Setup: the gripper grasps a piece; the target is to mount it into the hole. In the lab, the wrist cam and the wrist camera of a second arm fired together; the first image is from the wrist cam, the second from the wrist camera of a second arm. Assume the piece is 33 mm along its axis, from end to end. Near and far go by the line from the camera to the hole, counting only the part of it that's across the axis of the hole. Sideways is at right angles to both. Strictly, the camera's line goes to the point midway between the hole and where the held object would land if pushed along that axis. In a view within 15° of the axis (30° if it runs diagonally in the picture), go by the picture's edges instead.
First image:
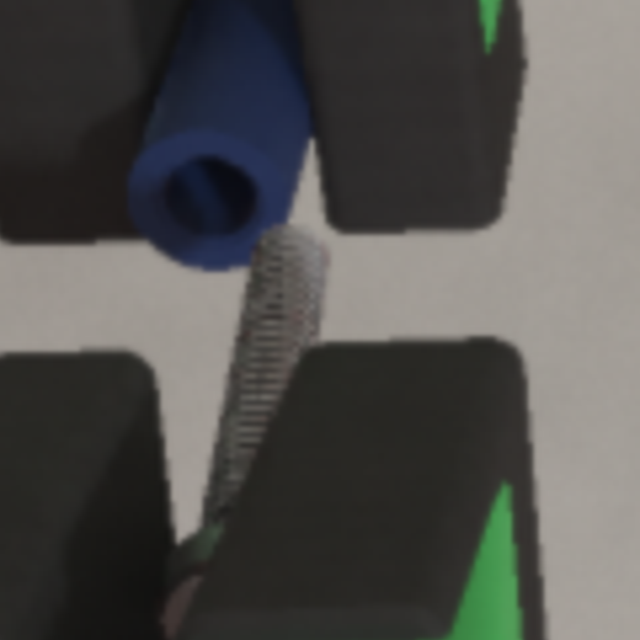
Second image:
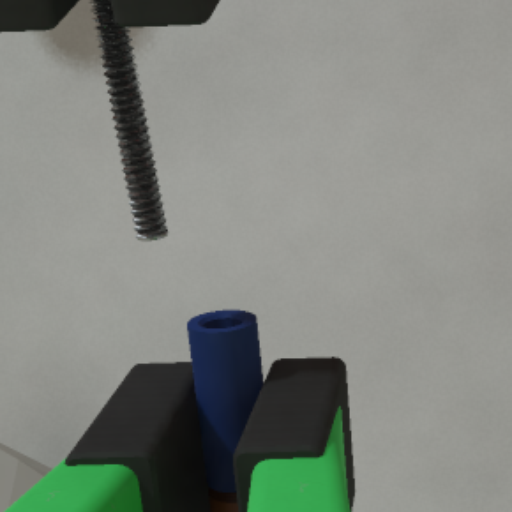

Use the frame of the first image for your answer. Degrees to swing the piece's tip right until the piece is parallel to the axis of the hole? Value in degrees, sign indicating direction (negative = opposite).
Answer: 2

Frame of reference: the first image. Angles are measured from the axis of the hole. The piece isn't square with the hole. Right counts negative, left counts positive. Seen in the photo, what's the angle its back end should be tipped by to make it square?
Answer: 2°

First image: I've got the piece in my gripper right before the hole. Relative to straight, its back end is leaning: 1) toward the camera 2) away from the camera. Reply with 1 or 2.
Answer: 1

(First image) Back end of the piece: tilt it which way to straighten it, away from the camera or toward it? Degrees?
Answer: Away from the camera, 2°

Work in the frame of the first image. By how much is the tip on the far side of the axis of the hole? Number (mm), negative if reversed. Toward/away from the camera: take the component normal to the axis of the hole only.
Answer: -5

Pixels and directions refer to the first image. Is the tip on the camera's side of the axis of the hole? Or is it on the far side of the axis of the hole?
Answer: camera's side
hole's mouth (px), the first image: [208, 202]
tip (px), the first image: [291, 256]
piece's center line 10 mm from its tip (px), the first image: [274, 355]
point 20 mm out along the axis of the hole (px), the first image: [147, 397]
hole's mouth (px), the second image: [221, 320]
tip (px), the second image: [152, 236]
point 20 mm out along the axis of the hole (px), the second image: [203, 161]
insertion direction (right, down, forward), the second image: [0.04, 0.93, 0.38]
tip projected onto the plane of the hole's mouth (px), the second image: [165, 331]
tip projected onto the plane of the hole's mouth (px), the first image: [320, 146]
